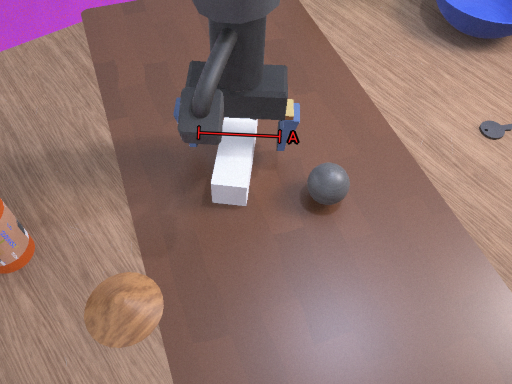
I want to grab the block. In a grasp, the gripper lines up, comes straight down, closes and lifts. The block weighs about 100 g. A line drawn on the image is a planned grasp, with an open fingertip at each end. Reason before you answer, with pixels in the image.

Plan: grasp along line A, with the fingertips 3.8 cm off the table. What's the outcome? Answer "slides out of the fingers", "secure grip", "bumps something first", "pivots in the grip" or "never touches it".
Open fingertips: (198, 132) and (279, 136)
Way in: clear.
Between the pads: nothing. They close 0.6 cm short of it.
Answer: never touches it
